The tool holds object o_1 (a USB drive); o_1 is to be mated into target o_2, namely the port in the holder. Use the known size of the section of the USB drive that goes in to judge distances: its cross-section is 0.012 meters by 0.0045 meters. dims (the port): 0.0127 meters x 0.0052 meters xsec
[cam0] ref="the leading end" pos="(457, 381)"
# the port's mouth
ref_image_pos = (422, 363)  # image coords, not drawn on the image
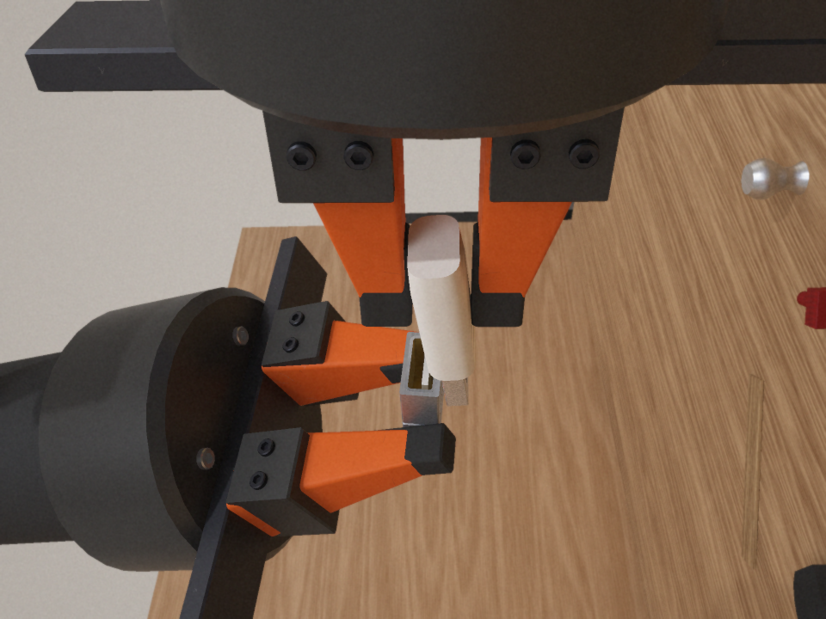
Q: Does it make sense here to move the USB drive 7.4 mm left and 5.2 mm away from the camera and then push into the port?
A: Not yet. Tilt the USB drive's back end 6 deg right, pivoting on its leading end. Turn it 5 deg clockwise, as seen from its back end. Then make that move, and push it straight in.

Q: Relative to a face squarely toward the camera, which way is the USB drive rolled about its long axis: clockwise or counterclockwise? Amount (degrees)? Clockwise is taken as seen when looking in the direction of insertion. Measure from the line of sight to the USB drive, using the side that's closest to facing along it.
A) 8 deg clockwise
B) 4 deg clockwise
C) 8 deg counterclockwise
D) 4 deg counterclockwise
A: A
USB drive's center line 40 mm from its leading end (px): (435, 255)
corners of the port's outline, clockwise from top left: (413, 338), (437, 339), (431, 390), (407, 388)
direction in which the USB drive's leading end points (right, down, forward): [0.14, 0.60, 0.79]
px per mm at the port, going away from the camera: 4.0
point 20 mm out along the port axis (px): (420, 309)
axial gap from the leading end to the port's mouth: 1.4 mm
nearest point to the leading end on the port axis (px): (422, 360)
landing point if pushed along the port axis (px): (457, 384)
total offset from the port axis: 9.0 mm
